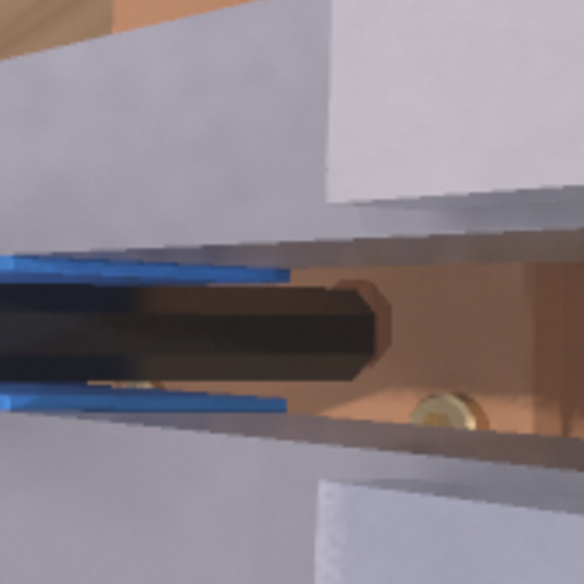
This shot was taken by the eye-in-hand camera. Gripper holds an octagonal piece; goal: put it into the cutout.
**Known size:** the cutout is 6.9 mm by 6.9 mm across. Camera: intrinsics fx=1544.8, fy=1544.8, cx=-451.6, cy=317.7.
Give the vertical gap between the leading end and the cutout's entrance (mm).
6 mm
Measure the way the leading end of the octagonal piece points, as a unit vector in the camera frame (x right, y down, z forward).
[0.95, 0.01, 0.31]
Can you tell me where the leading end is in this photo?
x=340, y=333
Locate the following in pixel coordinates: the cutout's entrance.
x=353, y=325
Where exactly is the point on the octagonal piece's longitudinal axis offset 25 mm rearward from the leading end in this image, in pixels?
x=47, y=332
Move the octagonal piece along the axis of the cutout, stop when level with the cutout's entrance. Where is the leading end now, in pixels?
x=400, y=334
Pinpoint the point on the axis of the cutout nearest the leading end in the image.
x=294, y=324
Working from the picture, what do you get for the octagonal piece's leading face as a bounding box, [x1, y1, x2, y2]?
[305, 288, 378, 379]
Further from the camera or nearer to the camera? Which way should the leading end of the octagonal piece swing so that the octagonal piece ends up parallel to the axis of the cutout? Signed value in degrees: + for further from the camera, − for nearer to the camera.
1.4
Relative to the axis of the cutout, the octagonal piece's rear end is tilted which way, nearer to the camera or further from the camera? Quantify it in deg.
further, 1.4°
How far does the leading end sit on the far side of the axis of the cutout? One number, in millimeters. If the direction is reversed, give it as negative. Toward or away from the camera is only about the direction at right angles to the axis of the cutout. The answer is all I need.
-4
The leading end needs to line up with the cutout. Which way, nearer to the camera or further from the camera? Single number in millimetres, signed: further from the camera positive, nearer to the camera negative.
4
